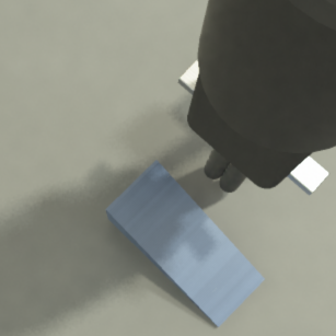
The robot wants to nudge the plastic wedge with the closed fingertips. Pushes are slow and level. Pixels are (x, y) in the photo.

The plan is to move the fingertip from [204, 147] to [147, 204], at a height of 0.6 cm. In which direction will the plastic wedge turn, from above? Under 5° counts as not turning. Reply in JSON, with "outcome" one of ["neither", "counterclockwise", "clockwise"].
{"outcome": "counterclockwise"}
